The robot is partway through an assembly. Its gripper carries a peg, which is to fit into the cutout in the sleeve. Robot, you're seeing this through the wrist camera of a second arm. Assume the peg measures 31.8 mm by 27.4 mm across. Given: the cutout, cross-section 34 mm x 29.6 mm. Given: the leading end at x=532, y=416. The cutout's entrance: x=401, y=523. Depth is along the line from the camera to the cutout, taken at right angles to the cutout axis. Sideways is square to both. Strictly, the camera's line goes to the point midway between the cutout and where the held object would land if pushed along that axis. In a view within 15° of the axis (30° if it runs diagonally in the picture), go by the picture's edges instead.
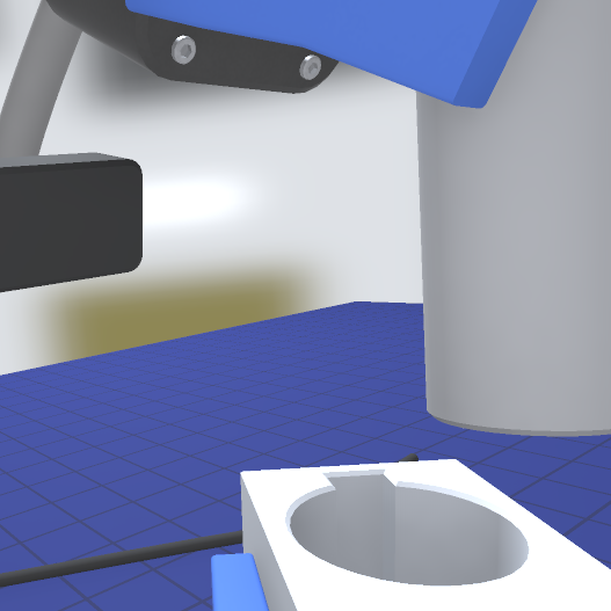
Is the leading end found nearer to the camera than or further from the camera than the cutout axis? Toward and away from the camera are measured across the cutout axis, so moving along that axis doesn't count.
further
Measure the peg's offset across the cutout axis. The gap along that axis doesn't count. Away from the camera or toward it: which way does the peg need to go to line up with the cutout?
toward
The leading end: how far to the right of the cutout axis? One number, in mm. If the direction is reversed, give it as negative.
+16
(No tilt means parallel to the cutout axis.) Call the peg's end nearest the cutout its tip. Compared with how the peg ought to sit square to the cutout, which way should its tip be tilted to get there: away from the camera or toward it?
Away from the camera
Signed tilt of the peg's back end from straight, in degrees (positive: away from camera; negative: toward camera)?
+5°
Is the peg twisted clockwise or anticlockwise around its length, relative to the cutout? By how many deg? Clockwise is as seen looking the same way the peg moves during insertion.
0°
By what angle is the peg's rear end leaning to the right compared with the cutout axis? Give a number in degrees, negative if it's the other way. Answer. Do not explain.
-3
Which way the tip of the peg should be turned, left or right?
It should be turned to the left.
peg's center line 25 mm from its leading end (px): x=528, y=238
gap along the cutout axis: 12 mm
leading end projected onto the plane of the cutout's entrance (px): x=528, y=494
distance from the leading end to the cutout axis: 22 mm
